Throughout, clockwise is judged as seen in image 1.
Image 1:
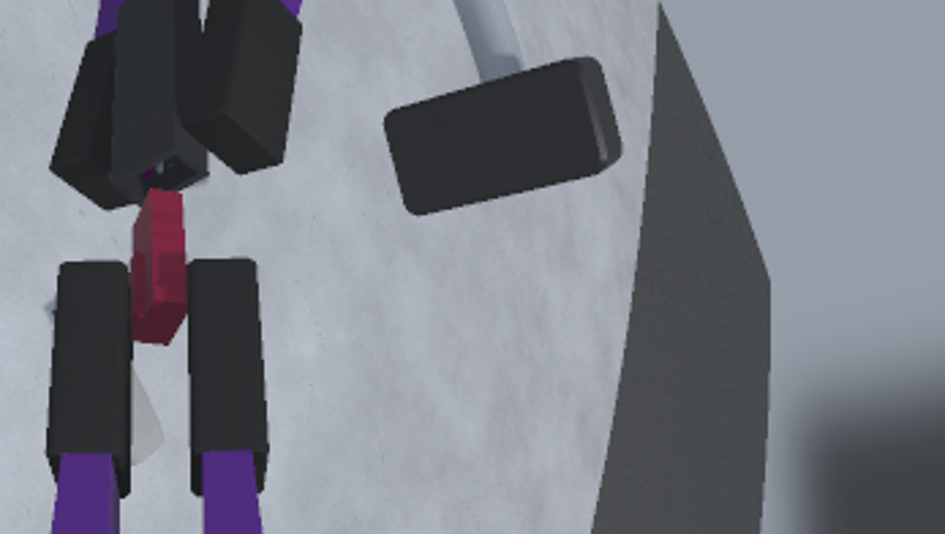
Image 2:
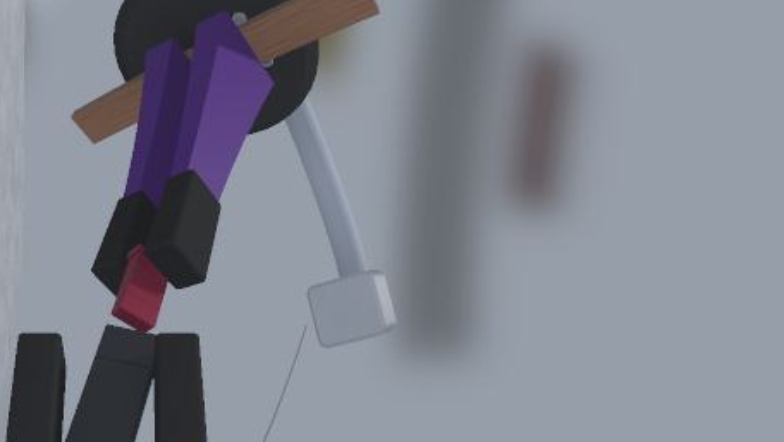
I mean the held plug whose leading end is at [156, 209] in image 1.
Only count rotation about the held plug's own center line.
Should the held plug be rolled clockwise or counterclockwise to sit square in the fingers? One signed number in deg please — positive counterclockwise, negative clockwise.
18

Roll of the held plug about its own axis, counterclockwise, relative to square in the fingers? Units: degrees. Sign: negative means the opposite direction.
-18
